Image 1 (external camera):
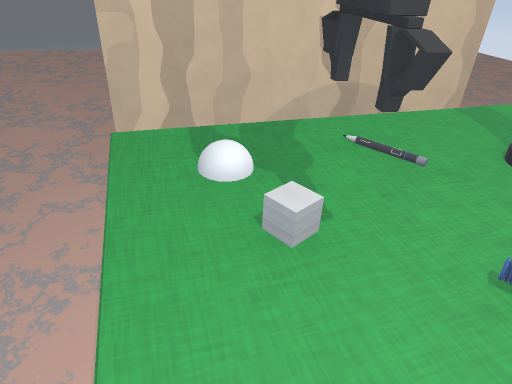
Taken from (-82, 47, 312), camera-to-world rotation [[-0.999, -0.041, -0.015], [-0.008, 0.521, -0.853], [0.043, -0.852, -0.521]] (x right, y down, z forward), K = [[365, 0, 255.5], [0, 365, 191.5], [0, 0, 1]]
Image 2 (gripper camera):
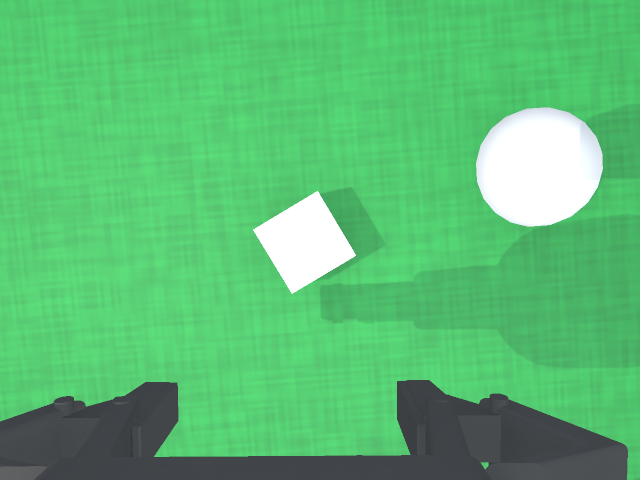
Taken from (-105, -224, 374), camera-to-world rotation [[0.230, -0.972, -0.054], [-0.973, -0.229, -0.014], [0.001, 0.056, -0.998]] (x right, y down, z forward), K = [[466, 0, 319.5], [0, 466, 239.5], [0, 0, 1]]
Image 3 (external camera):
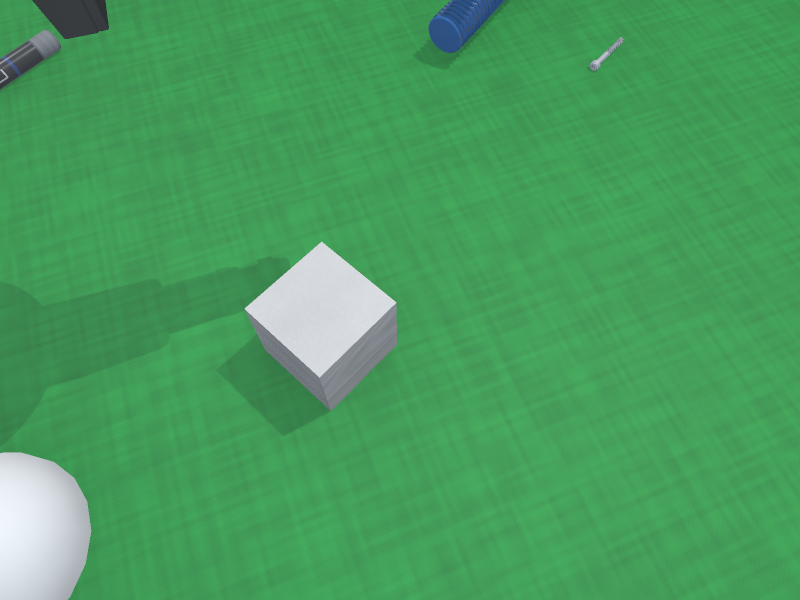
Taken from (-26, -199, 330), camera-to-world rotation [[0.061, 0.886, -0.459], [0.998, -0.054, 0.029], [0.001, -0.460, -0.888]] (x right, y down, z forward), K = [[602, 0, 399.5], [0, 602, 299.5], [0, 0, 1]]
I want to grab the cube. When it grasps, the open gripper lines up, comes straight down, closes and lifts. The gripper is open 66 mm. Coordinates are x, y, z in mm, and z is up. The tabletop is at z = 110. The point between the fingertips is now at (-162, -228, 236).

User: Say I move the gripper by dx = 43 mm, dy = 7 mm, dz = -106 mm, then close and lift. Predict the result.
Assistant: It's held firmly, and lifts cleanly.
